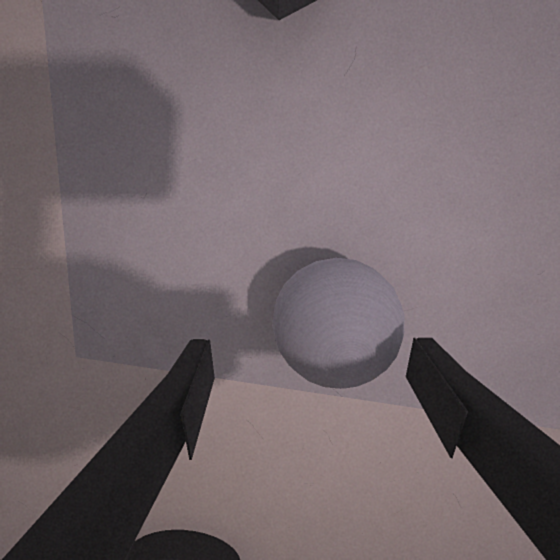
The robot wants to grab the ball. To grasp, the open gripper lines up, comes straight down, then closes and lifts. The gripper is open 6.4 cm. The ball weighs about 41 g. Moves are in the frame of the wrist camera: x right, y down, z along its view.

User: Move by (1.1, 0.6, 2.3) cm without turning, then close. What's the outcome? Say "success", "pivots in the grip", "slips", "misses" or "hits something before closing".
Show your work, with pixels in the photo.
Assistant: Open fingertips: (253, 358) and (413, 357)
Their height above the table: 3.1 cm
Way in: clear.
The fingers overlap it by 1.9 cm from their tips.
Width at the pads: 4.6 cm
Once gripped, the pads press on it about 15° from head-on.
Weight: about 41 g
Center of mass: (336, 321), 1.4 cm horizontally from the middle of where it's gripped
The pads can hold that.
Answer: success
